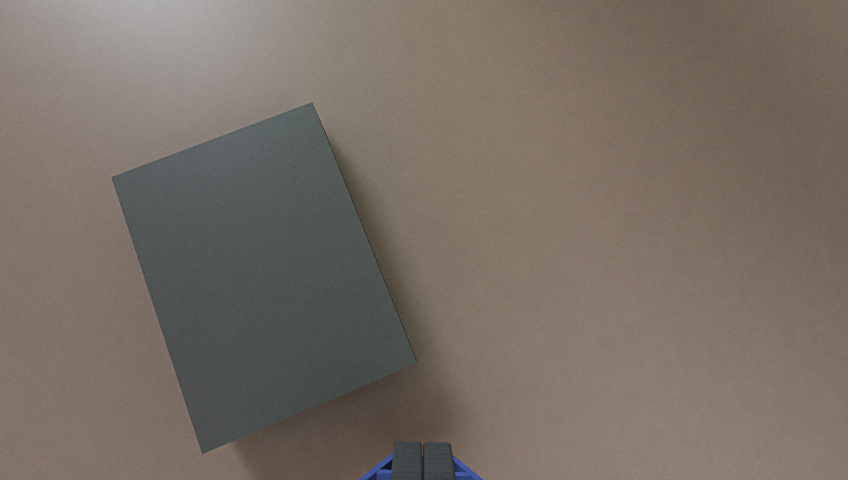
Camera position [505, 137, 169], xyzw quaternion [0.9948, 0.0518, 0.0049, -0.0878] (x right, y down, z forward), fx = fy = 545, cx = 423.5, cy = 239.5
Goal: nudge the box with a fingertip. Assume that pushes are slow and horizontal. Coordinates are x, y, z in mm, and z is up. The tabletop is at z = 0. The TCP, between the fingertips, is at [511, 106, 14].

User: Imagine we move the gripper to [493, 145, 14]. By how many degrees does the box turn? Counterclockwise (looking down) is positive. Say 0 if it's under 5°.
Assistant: 15
